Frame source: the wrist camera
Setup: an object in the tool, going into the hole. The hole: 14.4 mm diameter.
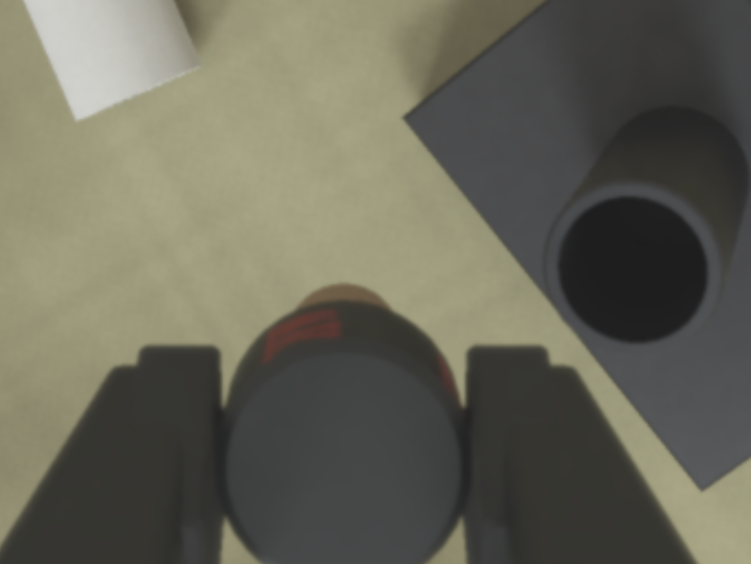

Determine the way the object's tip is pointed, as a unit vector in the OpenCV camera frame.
[0.00, -0.03, 1.00]
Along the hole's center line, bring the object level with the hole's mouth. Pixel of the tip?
(357, 326)
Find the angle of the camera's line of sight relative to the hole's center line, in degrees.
15.6°
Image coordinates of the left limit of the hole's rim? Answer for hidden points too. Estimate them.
(557, 265)
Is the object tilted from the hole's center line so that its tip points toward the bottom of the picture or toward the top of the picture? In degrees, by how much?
Down, 3.6°
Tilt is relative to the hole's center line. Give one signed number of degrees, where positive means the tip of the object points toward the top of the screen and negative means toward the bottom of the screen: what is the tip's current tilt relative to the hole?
-3.6
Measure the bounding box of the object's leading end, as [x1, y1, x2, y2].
[285, 283, 401, 399]
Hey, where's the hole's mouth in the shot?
(632, 270)
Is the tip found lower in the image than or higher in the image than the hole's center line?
Lower
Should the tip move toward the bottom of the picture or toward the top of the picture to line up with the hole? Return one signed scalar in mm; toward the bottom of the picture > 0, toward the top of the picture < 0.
-8
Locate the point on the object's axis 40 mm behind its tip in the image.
(343, 462)
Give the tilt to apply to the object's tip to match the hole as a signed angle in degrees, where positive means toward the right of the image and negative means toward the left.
+15.2°
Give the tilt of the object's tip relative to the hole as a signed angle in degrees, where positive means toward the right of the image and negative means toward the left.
-15.2°
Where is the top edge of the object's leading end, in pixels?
(343, 283)
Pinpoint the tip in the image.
(343, 341)
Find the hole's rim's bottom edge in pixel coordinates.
(631, 343)
